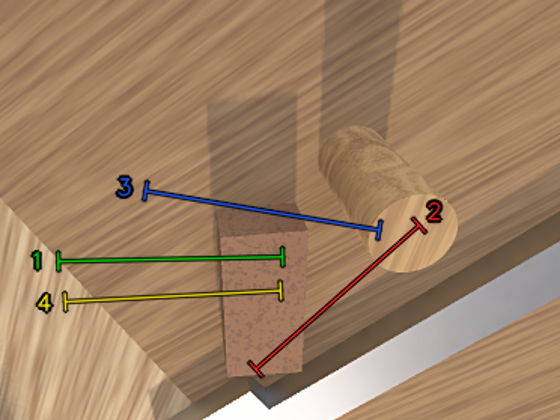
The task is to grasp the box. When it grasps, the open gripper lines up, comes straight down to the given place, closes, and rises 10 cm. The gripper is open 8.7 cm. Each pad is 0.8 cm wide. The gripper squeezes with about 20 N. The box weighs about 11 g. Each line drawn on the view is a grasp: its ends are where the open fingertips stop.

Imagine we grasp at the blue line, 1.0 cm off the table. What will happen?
It slips out as the fingers close.
